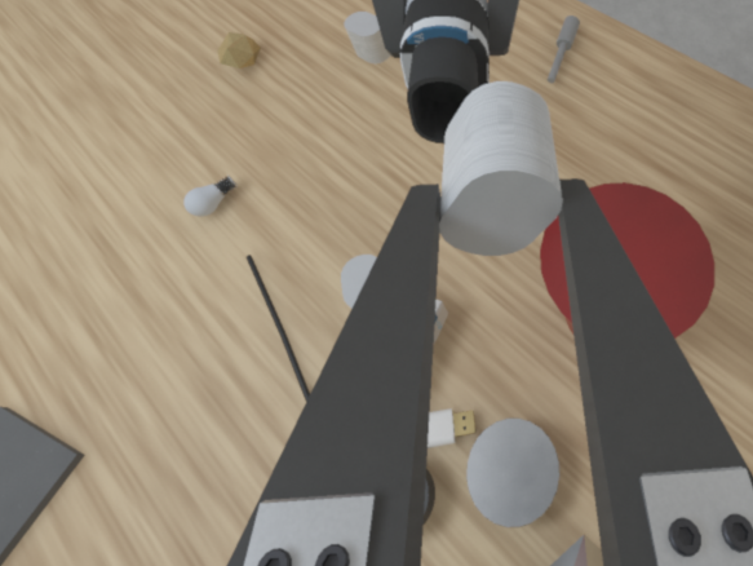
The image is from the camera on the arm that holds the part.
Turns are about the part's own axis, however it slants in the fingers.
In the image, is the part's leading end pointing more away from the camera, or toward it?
Away
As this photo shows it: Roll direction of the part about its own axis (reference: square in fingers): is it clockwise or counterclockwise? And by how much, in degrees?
30.0° clockwise
